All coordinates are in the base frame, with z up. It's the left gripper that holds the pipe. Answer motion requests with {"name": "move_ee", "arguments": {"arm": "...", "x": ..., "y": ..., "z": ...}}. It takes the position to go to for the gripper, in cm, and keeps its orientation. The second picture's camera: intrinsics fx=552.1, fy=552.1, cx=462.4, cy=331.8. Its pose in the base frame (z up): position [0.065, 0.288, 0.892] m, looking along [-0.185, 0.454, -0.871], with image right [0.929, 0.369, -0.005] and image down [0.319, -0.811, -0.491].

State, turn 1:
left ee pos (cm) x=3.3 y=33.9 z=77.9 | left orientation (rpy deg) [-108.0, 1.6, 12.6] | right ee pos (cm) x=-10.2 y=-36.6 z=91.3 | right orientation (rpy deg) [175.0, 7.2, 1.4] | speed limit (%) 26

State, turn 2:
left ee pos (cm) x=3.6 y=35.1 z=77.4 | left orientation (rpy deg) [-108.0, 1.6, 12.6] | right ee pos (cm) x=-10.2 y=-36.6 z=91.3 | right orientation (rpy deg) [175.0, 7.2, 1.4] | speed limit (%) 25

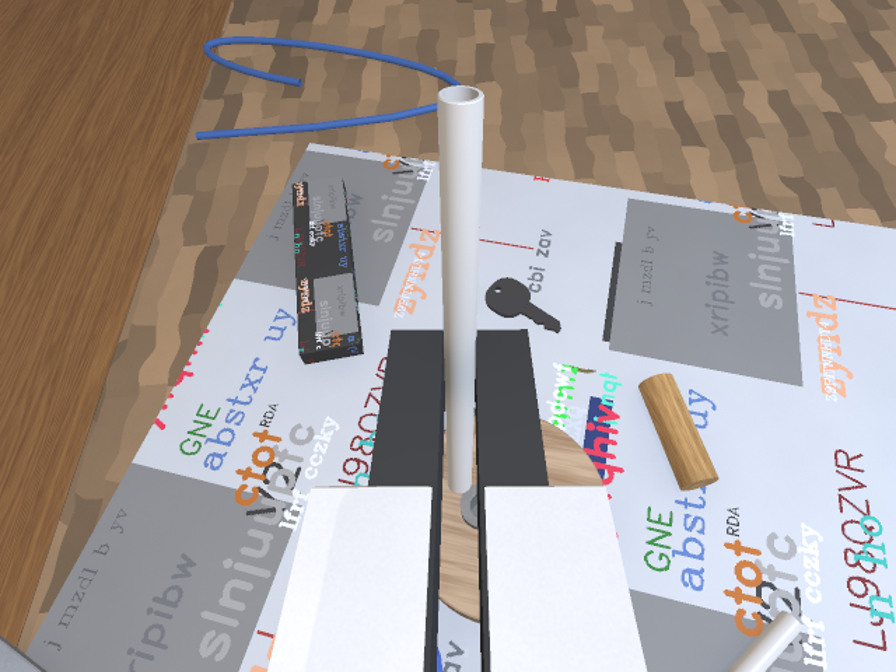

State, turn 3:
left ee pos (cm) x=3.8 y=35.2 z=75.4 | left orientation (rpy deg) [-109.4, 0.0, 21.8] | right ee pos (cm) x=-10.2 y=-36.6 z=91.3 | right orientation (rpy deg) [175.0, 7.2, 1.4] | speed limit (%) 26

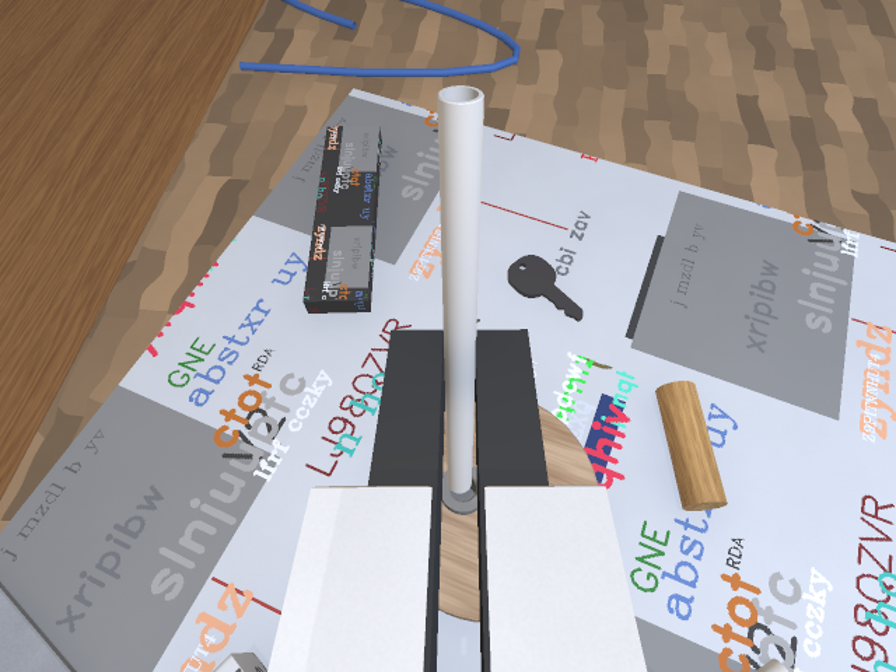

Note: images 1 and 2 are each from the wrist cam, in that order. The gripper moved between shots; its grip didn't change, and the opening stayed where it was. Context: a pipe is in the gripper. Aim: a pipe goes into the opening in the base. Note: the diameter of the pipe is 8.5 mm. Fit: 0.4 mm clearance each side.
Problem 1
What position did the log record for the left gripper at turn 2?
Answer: x=3.6 y=35.1 z=77.4
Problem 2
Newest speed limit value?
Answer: 26%
